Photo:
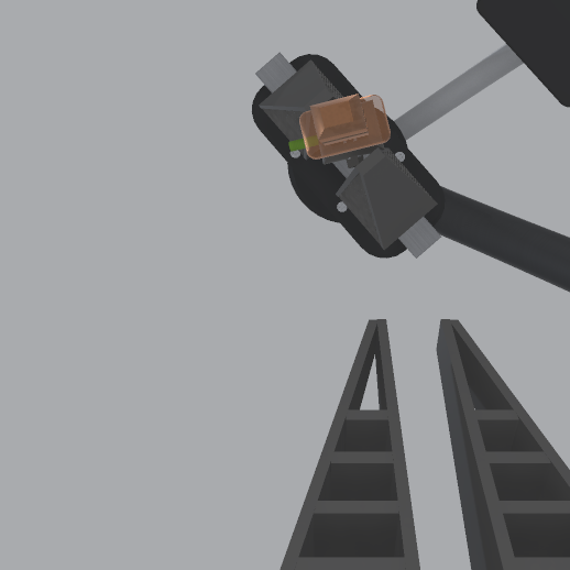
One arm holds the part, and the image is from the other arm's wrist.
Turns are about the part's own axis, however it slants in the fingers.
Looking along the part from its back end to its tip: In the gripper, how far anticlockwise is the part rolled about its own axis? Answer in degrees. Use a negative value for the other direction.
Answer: 27
